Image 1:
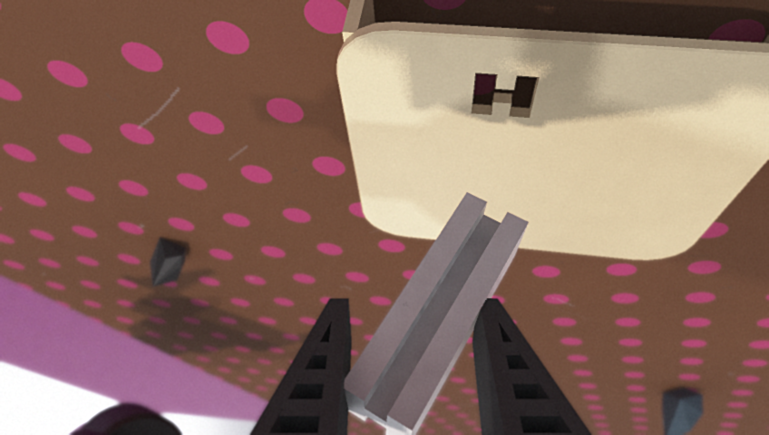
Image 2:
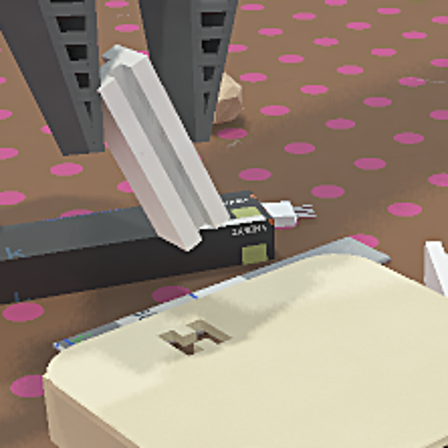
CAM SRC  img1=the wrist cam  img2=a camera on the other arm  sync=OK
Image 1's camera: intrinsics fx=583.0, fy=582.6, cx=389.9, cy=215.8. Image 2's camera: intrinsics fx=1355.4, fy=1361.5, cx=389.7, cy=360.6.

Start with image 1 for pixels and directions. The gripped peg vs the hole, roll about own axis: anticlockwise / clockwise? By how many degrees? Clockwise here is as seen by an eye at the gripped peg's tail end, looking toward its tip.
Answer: 3 deg clockwise
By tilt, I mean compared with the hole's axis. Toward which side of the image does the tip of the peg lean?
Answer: Right
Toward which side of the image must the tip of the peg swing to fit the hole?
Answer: Left
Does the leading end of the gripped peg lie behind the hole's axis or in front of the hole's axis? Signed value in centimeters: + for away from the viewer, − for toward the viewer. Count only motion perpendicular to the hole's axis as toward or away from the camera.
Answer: 0.3
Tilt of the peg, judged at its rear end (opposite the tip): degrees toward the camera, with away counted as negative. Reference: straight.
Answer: 7°
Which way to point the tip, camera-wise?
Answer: Toward the camera.
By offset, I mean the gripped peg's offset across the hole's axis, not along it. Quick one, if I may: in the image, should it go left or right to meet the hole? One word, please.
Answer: right
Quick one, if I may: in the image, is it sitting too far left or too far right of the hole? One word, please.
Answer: left
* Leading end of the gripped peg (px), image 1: [491, 224]
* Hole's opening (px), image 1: [503, 96]
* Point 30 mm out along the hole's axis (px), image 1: [496, 217]
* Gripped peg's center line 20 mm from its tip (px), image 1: [443, 305]
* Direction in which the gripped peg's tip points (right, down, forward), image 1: [0.51, -0.71, 0.47]
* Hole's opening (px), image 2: [194, 337]
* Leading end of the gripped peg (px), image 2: [194, 226]
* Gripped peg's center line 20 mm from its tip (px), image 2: [155, 155]
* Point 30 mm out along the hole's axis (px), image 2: [187, 221]
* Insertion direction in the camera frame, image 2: [-0.02, 0.87, 0.50]
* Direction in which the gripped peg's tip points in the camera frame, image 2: [0.32, 0.70, 0.63]
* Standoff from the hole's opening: 3.0 cm
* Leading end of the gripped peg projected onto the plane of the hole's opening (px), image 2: [201, 342]
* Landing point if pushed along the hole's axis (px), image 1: [499, 106]
